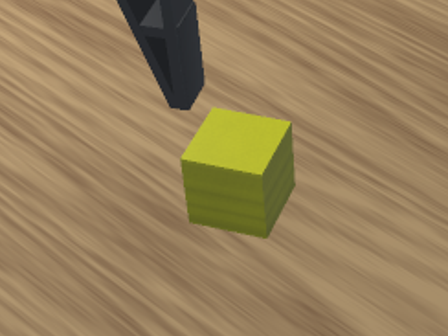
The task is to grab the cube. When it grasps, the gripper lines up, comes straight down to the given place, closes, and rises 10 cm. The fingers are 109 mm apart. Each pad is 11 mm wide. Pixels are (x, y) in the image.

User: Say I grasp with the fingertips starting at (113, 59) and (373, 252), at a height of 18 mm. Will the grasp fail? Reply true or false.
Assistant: false
